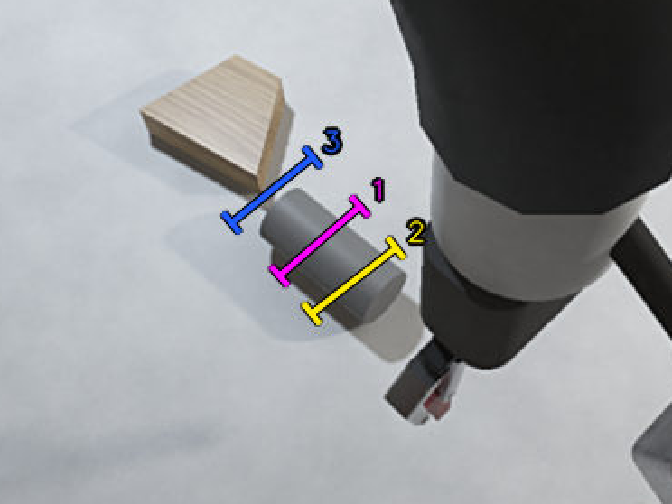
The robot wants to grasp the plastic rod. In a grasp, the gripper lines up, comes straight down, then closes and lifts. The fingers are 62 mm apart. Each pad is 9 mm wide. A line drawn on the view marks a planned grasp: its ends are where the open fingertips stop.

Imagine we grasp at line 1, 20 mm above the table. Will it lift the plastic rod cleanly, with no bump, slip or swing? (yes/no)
yes
